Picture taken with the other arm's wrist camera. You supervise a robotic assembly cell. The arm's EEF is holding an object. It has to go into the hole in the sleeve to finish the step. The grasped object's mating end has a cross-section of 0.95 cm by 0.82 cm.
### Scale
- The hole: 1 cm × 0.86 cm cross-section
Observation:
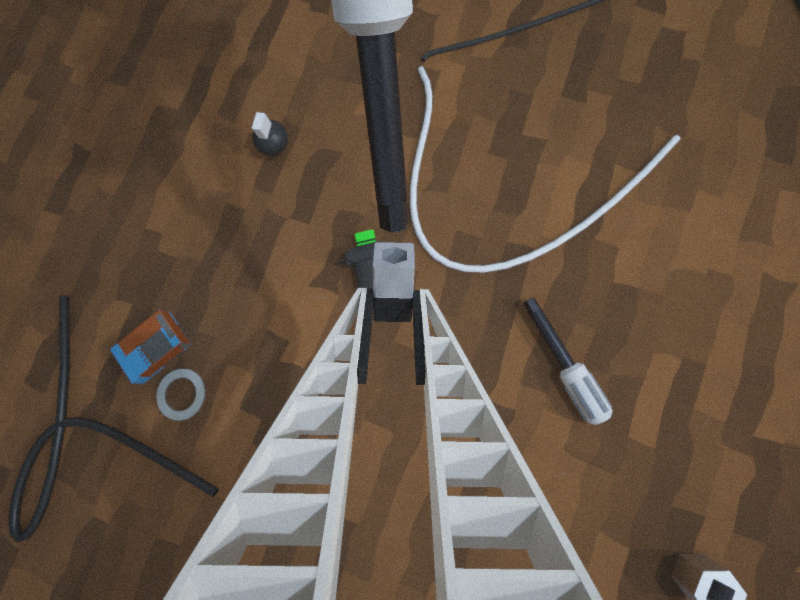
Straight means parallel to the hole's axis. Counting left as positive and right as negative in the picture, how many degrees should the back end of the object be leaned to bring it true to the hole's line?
-6°
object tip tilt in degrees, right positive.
6
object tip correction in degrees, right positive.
-6
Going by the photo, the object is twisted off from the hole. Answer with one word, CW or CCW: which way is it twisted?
CW
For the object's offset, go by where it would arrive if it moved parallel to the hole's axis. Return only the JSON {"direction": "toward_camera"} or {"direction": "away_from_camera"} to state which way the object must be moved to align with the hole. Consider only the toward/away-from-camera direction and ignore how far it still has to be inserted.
{"direction": "toward_camera"}
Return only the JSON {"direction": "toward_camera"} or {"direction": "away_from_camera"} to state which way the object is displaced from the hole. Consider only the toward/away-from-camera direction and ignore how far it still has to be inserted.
{"direction": "away_from_camera"}
